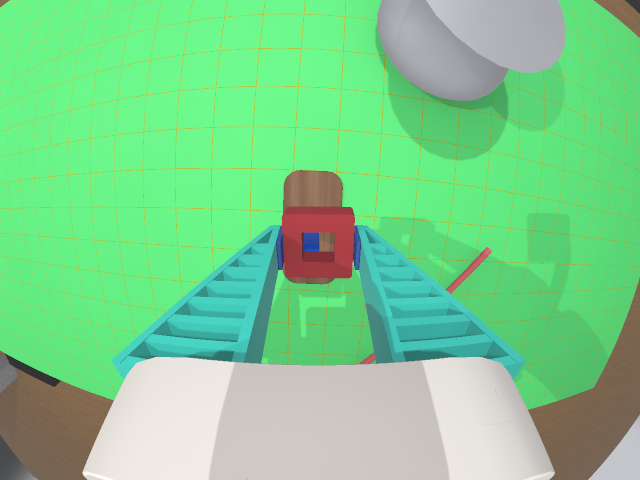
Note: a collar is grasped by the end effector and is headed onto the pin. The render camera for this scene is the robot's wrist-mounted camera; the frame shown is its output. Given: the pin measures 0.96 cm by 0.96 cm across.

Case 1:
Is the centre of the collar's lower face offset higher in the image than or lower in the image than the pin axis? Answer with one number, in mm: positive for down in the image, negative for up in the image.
-11
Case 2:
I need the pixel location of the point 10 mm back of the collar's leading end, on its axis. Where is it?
(318, 246)
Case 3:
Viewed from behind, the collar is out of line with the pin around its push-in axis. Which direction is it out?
Counterclockwise
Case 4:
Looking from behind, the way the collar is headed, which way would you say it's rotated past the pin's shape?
Counterclockwise.
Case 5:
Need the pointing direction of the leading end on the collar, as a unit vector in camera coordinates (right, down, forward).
[0.03, -0.42, 0.91]
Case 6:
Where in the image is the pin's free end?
(309, 253)
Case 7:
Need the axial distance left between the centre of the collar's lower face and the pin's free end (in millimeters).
12
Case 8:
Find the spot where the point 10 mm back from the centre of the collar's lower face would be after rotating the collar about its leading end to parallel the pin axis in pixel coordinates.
(319, 243)
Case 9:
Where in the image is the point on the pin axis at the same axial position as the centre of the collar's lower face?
(309, 260)
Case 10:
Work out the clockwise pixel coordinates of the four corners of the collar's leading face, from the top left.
(285, 206), (353, 206), (350, 266), (288, 265)
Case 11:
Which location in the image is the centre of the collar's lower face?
(319, 237)
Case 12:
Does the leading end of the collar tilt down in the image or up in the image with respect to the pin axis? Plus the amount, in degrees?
9° up
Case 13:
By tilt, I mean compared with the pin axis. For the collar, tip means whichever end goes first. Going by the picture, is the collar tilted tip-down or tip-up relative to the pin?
tip-up
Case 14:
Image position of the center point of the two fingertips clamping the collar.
(318, 238)
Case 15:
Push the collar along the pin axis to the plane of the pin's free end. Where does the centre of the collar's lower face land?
(318, 231)
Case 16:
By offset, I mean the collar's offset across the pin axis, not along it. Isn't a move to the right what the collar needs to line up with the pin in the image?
No
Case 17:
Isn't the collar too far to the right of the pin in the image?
Yes
